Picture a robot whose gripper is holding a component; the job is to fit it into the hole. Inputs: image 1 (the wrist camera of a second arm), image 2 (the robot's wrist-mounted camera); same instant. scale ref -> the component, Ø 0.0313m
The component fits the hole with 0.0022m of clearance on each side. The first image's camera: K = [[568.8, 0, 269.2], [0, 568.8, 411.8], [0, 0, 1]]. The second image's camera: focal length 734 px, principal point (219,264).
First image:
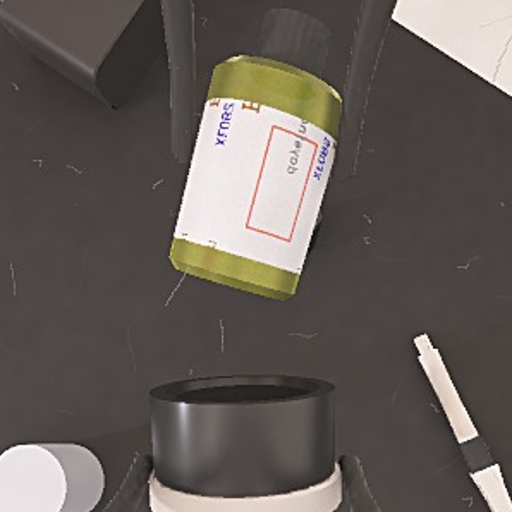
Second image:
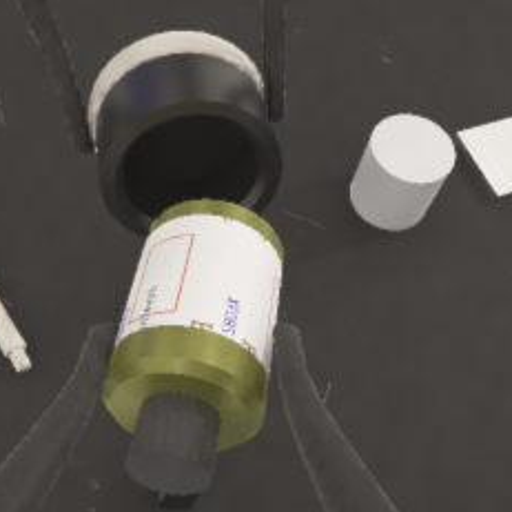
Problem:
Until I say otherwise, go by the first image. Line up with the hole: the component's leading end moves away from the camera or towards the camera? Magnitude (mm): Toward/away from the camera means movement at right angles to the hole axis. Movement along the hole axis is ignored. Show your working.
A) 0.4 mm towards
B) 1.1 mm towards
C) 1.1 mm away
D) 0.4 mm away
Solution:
The first image: leading end at (230,284), hole at (242,387)
The second image: leading end at (216,245), hole at (192,179)
Let g be the gap along the axis, d the offset away from the first image's camera, and s the offset to the right in the first image
s ≈ -2.2 mm
In the first image it looks 25.4 mm out along the axis: 0.99 g + 0.16 d = 25.4
In the second image it looks 15.9 mm out along the axis: 0.65 g + 0.76 d + 0.02 s = 15.9
Solving: g = 25.8 mm, d = -1.1 mm
=> C

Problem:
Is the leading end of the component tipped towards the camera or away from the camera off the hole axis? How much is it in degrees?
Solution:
away, 3 degrees

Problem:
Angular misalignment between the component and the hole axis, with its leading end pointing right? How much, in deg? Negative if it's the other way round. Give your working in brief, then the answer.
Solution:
Leading end at (230,284)
50 mm back along its center line: (288,65)
If it were straight, that would be at (222,58)
The difference has a component of 65.8 px right
At about 4.42 px/mm, that's 65.8 / 4.42 = 14.9 mm
Its tail end leans asin(14.9 / 50) = 17° that way, so its leading end points left
=> -17
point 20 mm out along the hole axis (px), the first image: (240,308)
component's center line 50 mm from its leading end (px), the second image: (176,435)
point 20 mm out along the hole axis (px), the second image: (204,233)
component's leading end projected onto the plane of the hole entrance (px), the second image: (200,173)
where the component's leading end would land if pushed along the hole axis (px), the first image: (234,388)

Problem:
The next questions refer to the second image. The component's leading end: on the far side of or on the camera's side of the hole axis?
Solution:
camera's side

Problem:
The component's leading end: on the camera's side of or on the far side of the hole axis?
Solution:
camera's side

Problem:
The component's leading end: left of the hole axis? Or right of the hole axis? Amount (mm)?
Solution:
right, 2.1 mm
